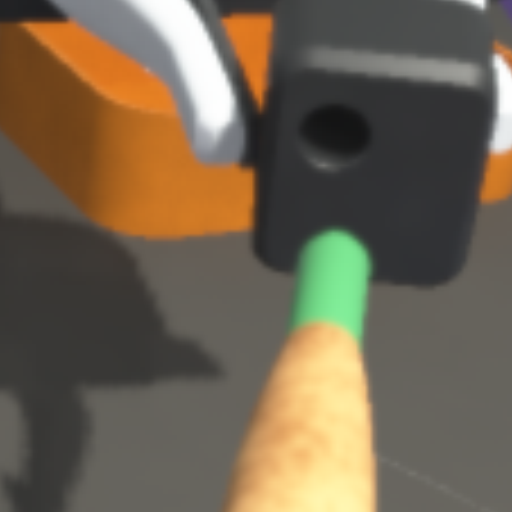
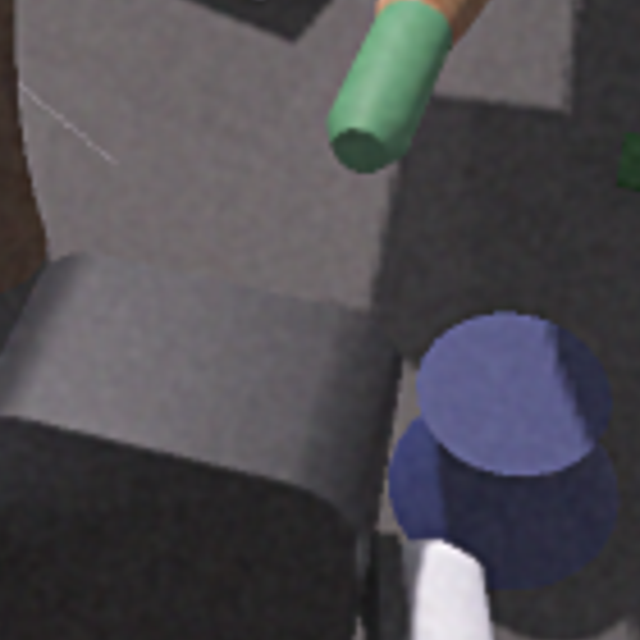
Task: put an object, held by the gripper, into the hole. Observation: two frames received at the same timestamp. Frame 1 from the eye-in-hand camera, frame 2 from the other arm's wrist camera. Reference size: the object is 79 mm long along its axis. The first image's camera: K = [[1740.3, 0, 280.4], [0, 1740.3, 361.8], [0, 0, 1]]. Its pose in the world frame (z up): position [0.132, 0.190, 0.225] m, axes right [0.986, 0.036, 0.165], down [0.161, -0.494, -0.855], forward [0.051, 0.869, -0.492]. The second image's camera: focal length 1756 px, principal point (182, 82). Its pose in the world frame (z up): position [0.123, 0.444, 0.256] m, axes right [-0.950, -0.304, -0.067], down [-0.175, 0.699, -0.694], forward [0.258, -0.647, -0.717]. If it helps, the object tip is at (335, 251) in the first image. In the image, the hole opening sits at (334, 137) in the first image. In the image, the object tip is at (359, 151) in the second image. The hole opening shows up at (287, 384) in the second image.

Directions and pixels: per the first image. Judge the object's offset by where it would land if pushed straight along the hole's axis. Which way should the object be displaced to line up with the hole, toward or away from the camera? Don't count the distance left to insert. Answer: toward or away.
away
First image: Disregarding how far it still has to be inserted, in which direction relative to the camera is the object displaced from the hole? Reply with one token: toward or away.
toward
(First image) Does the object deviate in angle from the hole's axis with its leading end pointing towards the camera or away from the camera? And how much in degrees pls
Away, 2 degrees
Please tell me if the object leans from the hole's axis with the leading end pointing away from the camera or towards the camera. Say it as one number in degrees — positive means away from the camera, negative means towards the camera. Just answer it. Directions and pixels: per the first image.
2
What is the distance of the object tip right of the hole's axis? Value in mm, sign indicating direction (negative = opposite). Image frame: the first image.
0
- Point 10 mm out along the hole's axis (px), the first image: (334, 186)
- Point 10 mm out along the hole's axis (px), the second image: (316, 290)
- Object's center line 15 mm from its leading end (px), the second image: (406, 47)
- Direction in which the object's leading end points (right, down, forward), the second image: [-0.35, 0.58, -0.73]
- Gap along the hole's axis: 25 mm
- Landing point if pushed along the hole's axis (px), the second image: (290, 364)
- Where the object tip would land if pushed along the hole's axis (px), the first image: (335, 121)
